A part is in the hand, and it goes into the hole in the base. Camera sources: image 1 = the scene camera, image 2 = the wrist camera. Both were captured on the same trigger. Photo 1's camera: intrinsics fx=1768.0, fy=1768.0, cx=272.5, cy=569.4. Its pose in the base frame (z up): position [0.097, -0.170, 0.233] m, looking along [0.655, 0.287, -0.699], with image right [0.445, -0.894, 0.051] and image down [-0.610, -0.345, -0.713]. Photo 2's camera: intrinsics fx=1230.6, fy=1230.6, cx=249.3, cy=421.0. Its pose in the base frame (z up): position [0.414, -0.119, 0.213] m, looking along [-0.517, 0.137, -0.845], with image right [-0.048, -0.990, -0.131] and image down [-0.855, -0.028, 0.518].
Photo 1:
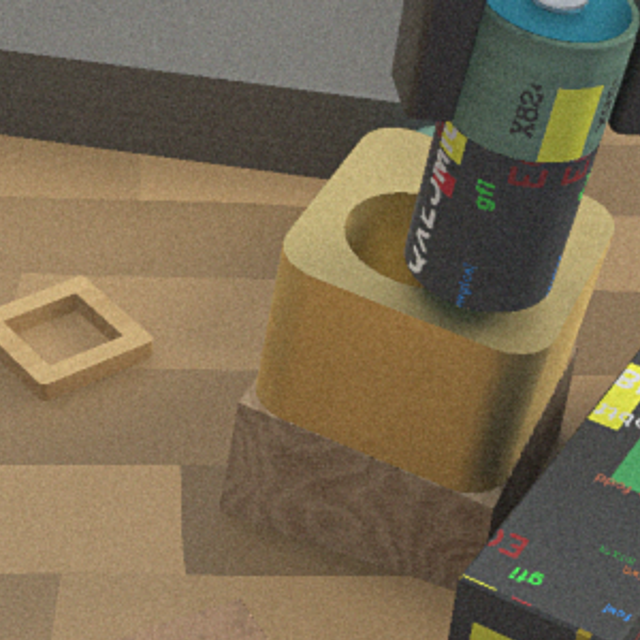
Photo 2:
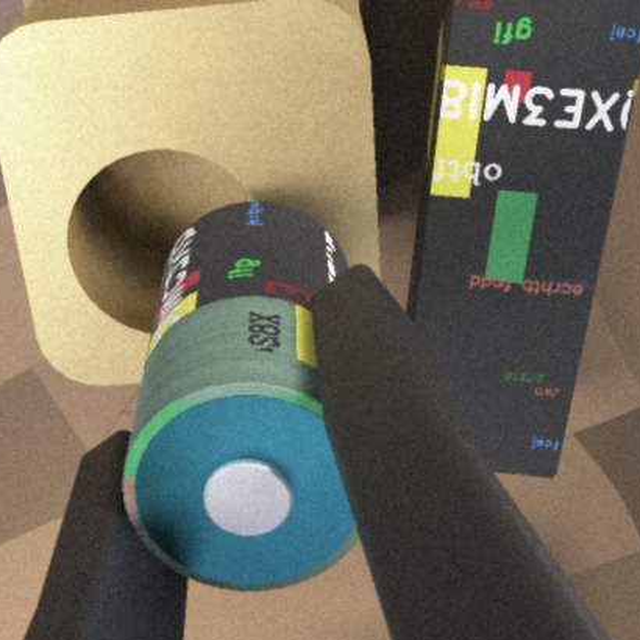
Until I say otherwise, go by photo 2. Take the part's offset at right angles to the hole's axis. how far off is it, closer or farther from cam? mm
farther, 3 mm

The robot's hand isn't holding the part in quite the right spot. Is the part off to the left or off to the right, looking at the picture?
It's off to the right.

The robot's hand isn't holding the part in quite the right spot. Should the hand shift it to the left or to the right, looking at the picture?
It should shift it to the left.
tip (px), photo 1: x=478, y=265
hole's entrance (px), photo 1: x=421, y=239
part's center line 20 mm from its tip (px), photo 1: x=507, y=167
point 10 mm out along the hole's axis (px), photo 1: x=433, y=192
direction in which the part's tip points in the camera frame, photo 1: [-0.15, 0.67, 0.72]
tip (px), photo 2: x=256, y=289
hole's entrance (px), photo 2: x=166, y=246
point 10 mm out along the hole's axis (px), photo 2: x=160, y=276
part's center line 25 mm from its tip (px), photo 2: x=253, y=377
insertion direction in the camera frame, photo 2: [0.02, -0.51, 0.86]
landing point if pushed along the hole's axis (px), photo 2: x=257, y=278
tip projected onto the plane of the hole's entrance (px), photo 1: x=473, y=281
